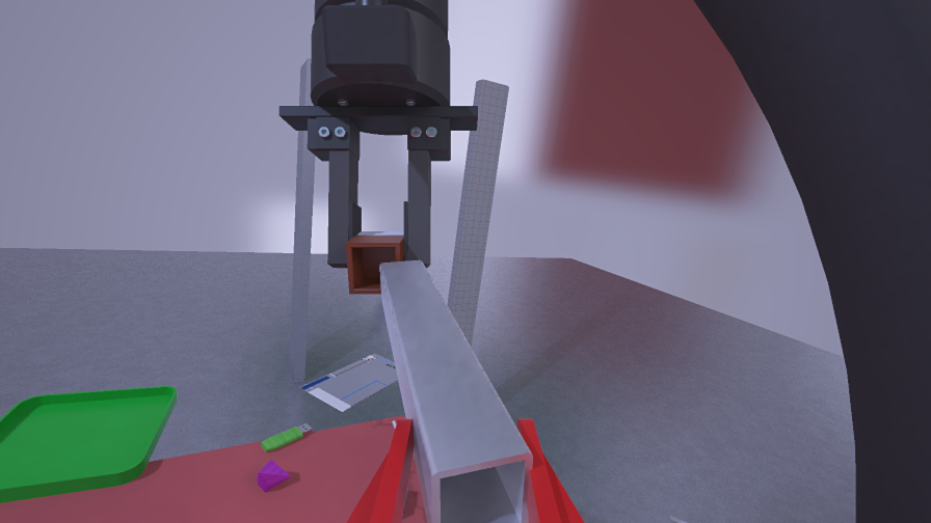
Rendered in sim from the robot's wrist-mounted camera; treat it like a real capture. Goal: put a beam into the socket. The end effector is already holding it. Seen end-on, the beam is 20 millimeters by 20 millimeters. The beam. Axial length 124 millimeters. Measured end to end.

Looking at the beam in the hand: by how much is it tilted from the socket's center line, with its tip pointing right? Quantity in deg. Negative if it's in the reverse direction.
-15.5
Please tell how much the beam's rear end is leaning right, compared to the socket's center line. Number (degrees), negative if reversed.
15.5
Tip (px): (402, 281)
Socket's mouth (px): (374, 268)
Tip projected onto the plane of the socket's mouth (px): (403, 277)
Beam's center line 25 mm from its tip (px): (409, 302)
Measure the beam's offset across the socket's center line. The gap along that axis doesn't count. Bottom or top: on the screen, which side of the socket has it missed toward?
bottom
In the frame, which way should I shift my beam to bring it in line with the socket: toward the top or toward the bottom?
top
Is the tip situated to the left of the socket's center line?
No
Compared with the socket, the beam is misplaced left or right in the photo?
Right
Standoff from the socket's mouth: 6 mm
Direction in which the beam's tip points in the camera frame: [-0.27, -0.30, 0.91]
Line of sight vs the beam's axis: 21.6 degrees
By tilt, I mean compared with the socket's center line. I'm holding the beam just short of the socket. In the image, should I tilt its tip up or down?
Down
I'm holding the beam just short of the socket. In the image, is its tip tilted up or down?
Up
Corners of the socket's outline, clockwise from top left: (351, 248), (394, 248), (396, 289), (354, 289)
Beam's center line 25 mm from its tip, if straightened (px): (393, 299)
